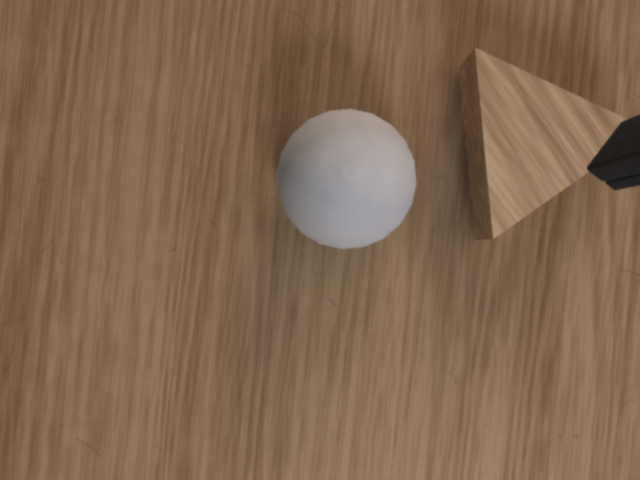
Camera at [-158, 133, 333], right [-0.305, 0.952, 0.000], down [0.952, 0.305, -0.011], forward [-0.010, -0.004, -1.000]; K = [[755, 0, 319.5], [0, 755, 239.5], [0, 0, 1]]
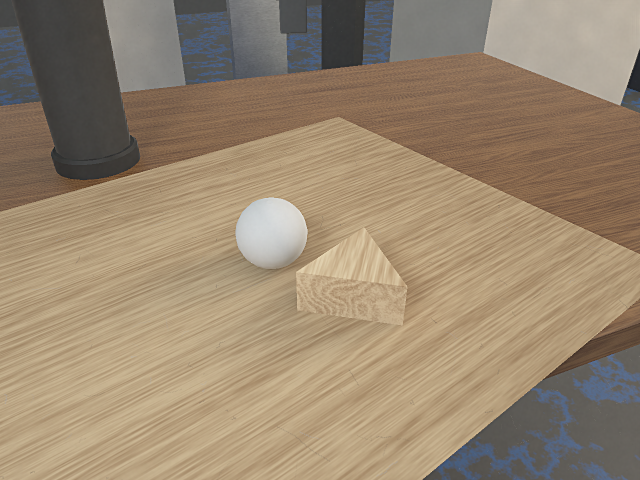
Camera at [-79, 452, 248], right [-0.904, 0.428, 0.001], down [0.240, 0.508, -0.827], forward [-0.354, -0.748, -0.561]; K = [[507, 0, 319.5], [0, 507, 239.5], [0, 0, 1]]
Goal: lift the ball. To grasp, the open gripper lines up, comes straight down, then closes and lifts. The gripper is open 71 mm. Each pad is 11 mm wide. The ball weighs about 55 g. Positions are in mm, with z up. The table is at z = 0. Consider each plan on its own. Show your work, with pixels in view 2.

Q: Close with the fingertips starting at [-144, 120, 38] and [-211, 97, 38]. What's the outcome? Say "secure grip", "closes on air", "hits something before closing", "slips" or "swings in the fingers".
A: Open fingertips: [210, 226] and [281, 195]
Their height above the table: 38 mm
Way in: clear.
The fingers overlap it by 7 mm from their tips.
They meet a corner or a slope.
That's too steep for friction to hold.
Answer: slips

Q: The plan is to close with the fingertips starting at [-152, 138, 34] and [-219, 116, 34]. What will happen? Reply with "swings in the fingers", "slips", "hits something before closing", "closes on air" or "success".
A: Open fingertips: [228, 240] and [298, 207]
Their height above the table: 34 mm
Way in: clear.
The fingers overlap it by 22 mm from their tips.
Width at the pads: 53 mm
Once gripped, the pads press on it about 15° from head-on.
Weight: about 55 g
Center of mass: [271, 233], 8 mm horizontally from the middle of where it's gripped
The pads can hold that.
Answer: success
